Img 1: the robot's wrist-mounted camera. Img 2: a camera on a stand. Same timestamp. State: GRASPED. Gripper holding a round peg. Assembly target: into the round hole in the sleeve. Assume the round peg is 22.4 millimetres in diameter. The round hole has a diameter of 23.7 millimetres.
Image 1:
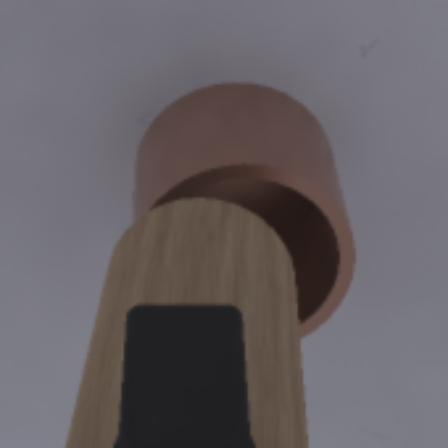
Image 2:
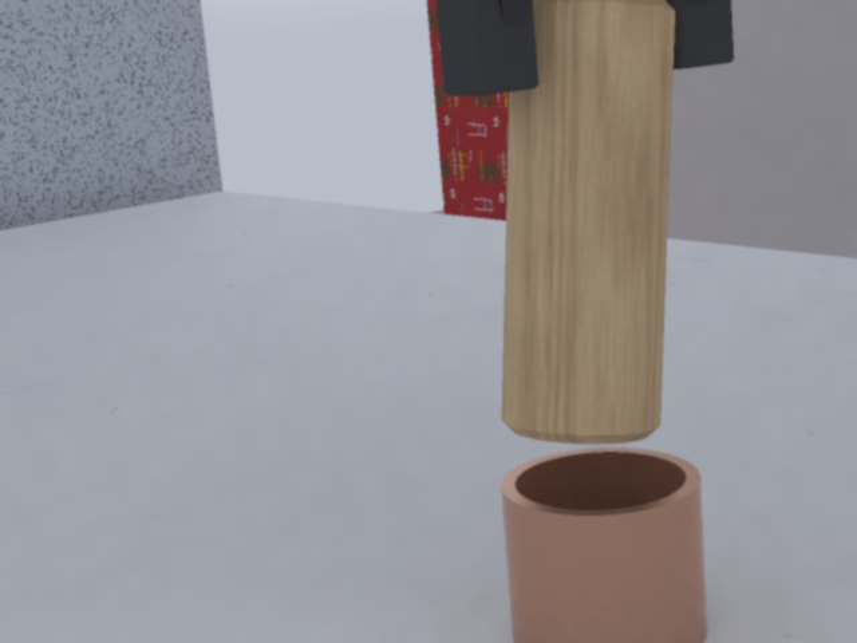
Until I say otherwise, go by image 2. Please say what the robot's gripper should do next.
Tilt the round peg's back end 5° left and 8° to the near side, pivoting on its leading end. Shift the round peg 2.3 mm right and 5.0 mm to the near side. Then slide it straight in.
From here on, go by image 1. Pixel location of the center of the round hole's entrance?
[243, 262]
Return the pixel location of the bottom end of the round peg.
[201, 281]
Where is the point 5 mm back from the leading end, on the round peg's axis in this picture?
[199, 299]
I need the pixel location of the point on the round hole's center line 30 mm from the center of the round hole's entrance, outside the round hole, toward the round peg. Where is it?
[259, 419]
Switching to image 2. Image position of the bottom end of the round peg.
[580, 431]
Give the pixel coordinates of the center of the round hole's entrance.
[599, 479]
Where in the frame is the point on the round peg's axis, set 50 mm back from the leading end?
[590, 74]
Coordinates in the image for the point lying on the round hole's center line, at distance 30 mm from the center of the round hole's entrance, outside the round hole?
[587, 268]
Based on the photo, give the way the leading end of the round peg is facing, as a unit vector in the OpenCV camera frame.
[-0.02, 0.99, 0.10]
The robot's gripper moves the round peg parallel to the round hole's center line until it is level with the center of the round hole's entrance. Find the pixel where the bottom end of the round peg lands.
[582, 468]
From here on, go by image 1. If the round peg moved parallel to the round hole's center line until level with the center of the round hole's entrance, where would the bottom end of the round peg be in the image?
[199, 256]
